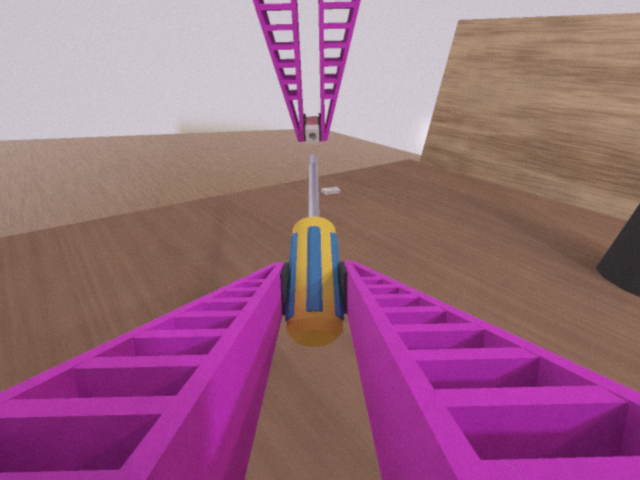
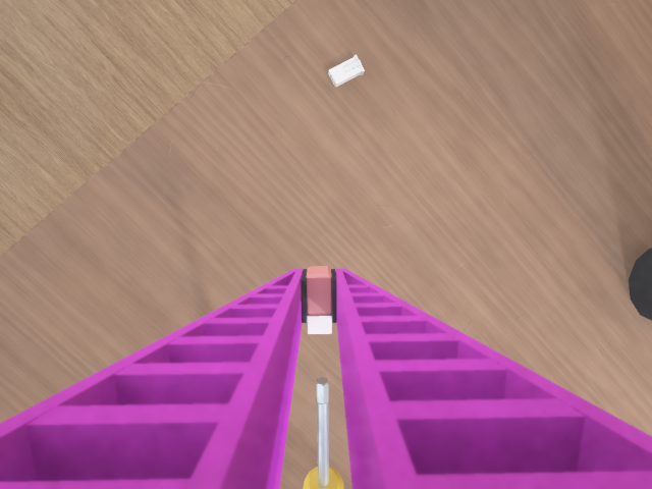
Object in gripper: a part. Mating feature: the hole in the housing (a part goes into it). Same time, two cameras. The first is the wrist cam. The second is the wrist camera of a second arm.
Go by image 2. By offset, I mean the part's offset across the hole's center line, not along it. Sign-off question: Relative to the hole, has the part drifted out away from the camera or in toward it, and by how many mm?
Out away from the camera, 1.3 mm
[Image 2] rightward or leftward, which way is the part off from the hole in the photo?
rightward
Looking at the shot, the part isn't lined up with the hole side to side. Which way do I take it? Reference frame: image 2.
Left
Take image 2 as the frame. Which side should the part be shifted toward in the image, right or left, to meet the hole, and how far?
Left, 0.6 mm
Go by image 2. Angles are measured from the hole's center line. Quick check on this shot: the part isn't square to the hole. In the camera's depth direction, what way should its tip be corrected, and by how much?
Away from the camera, 2.3°
